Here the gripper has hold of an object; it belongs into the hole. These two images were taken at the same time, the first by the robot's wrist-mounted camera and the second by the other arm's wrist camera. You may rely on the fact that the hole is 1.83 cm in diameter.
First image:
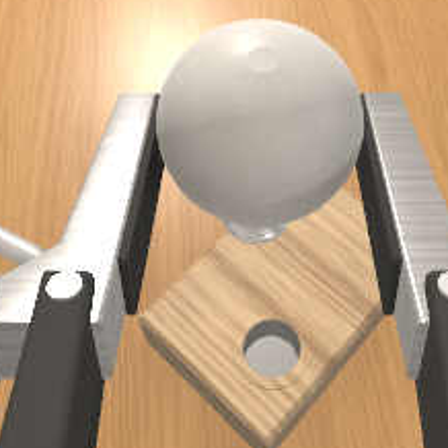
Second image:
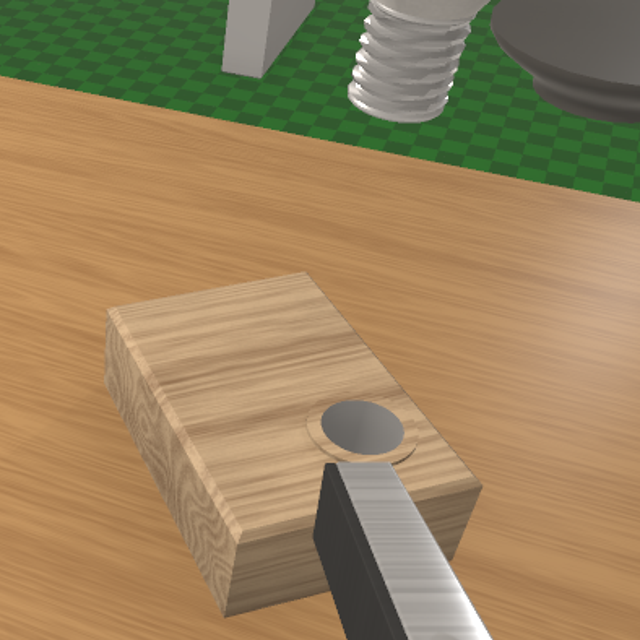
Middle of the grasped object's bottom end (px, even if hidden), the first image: (255, 212)
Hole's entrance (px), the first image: (271, 347)
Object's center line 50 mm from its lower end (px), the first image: (261, 89)
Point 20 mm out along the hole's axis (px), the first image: (272, 326)
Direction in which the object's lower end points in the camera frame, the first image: [-0.03, 0.55, 0.83]
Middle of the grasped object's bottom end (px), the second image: (394, 101)
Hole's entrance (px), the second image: (362, 426)
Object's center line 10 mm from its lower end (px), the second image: (411, 43)
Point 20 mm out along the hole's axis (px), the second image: (381, 356)
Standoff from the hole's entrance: 74.9 mm
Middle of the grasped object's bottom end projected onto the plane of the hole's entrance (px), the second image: (318, 425)
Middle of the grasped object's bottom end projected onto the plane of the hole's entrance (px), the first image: (256, 320)
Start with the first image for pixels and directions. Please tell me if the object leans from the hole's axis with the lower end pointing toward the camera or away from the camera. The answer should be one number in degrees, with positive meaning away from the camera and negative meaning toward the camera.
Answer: 3
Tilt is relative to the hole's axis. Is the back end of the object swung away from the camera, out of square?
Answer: No
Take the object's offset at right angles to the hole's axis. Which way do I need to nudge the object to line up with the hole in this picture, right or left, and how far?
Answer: Right, 4.9 mm
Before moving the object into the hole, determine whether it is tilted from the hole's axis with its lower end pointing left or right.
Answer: Left
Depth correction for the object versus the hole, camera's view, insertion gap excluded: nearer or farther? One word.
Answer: nearer
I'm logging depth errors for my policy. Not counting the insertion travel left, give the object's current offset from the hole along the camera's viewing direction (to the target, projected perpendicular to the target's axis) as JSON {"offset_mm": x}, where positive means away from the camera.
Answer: {"offset_mm": 8.5}
